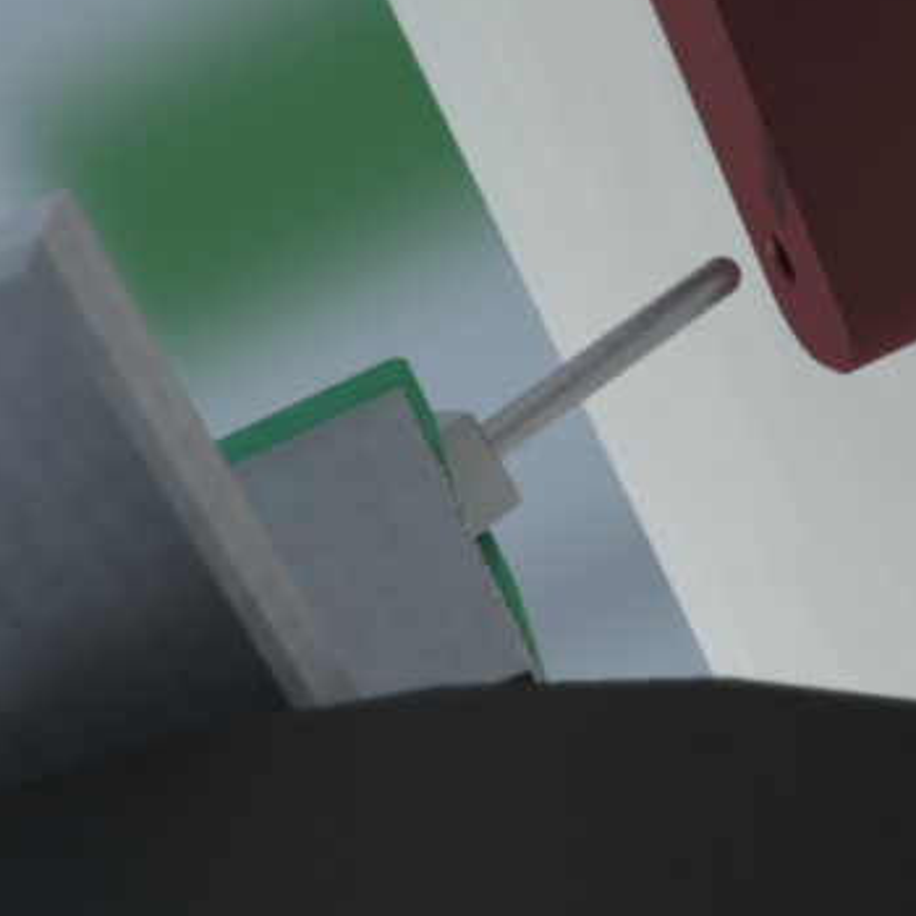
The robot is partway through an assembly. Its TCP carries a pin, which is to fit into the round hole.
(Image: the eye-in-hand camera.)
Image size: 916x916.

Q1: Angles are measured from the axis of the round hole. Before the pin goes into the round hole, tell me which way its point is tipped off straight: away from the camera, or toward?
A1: Away
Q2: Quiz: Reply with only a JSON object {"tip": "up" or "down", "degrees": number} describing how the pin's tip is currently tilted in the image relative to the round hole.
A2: {"tip": "up", "degrees": 9}
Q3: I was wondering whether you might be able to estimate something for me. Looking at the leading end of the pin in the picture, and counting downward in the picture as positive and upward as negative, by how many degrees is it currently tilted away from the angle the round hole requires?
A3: -9°
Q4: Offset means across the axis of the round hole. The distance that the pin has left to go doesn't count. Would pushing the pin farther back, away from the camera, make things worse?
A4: No
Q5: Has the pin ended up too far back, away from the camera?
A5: No
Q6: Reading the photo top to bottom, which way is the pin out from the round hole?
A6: Toward the top
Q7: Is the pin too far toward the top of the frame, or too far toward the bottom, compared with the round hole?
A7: Too far toward the top
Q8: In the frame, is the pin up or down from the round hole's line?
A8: It's up from the line in the frame.
